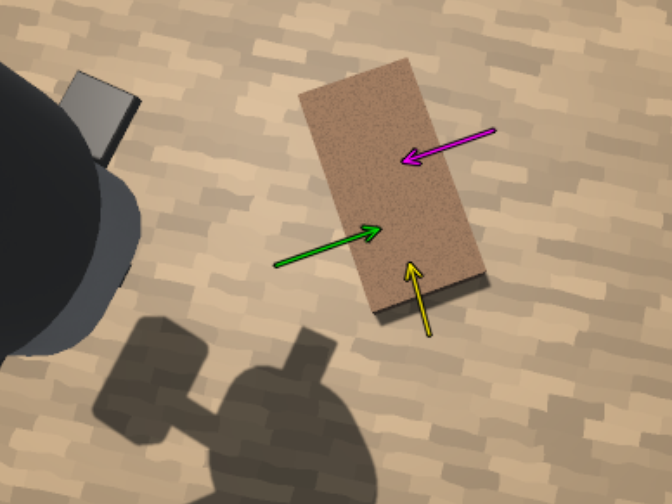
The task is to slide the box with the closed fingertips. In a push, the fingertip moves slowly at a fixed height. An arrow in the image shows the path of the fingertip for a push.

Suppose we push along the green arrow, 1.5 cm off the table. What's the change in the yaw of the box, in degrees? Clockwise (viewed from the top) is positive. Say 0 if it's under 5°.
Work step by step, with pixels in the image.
The push goes from (275, 265) to (378, 229).
In the image, it goes mostly right.
The center of mass is at (391, 185).
The push's line passes below the center of mass.
Pushing right, below the center of mass, turns it counterclockwise.
Answer: -17
